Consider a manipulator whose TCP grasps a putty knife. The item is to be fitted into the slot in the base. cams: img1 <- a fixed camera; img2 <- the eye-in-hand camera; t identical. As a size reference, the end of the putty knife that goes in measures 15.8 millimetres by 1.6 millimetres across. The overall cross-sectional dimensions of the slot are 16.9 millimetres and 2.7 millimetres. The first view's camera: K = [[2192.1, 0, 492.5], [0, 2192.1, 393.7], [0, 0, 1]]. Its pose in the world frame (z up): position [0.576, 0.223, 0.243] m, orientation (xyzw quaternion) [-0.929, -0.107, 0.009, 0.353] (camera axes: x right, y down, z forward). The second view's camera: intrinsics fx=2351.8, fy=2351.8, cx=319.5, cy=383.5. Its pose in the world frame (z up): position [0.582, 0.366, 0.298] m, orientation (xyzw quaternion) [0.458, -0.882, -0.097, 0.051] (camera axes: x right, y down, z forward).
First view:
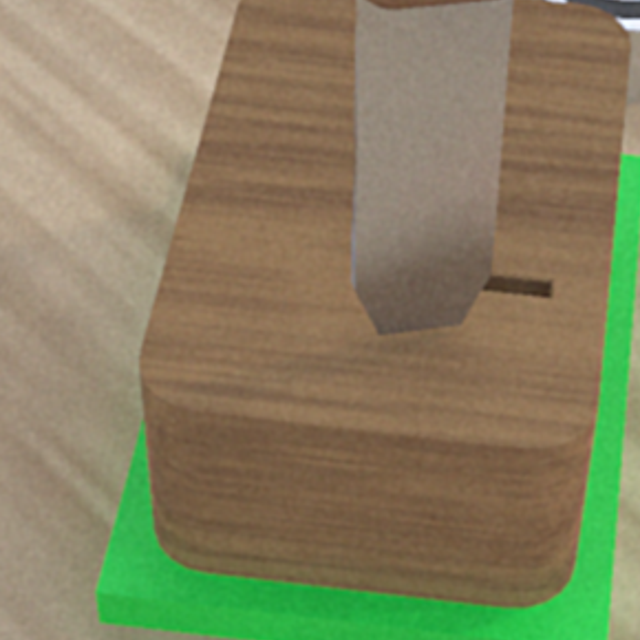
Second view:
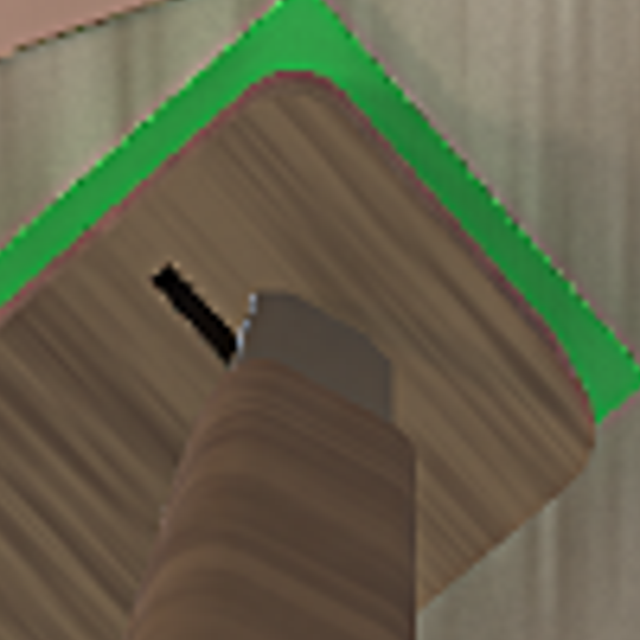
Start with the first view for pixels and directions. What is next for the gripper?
Tilt the putty knife's tail end 4° toward the viewer, pivoting on its tip. Roll it 20° clockwise, as seen from its tail end. Shift the putty knife 6.7 mm to the right and 9.5 mm away from the viewer. Then slide it straight in.
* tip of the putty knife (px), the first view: (419, 328)
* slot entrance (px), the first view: (480, 280)
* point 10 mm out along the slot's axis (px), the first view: (484, 219)
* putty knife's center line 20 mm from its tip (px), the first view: (425, 194)
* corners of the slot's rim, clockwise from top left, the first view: (410, 264), (552, 280), (550, 296), (407, 280)
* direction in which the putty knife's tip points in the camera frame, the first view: [-0.06, 0.70, 0.71]
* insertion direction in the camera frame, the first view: [-0.06, 0.66, 0.75]
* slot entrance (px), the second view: (215, 332)
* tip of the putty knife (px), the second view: (325, 316)
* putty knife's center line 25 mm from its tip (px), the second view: (315, 379)
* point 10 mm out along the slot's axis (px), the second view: (211, 352)
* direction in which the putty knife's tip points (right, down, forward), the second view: [0.04, -0.26, 0.96]
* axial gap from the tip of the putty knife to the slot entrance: 1.2 mm
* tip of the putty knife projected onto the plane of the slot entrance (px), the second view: (325, 314)
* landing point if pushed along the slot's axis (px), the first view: (419, 335)
